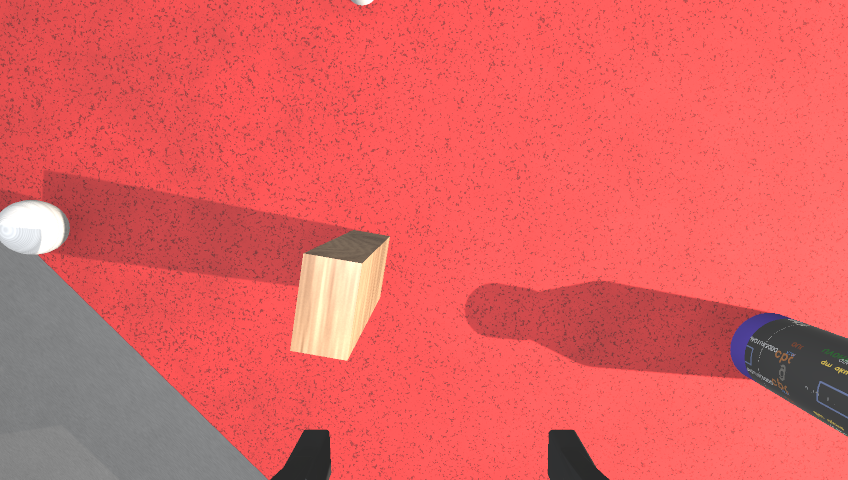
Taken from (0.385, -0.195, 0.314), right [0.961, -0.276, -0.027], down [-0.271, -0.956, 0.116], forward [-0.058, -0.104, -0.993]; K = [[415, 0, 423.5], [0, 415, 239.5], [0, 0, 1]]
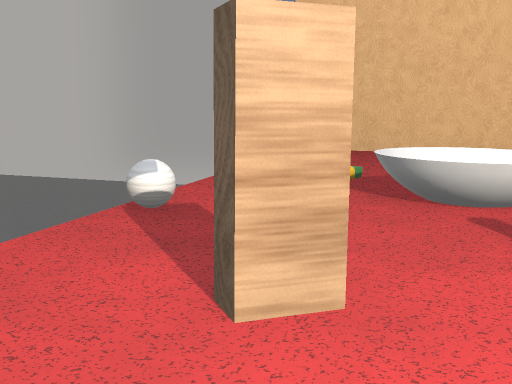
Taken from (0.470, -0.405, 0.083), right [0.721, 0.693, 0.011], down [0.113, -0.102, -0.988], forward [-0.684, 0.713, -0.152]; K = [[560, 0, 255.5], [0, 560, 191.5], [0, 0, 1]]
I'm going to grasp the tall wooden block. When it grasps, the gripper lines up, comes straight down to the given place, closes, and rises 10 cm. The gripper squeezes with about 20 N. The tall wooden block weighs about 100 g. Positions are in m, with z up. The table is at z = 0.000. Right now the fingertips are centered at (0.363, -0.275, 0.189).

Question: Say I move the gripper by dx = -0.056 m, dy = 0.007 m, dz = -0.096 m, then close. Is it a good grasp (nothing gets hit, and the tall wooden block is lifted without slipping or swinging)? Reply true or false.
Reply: false

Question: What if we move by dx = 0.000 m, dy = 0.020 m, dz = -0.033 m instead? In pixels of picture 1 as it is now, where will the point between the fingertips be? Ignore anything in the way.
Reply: (424, 356)

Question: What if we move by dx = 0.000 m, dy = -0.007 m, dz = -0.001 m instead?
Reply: (444, 468)

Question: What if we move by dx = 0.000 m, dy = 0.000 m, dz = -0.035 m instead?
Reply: (437, 399)

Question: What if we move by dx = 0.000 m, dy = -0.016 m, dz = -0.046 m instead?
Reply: (447, 418)
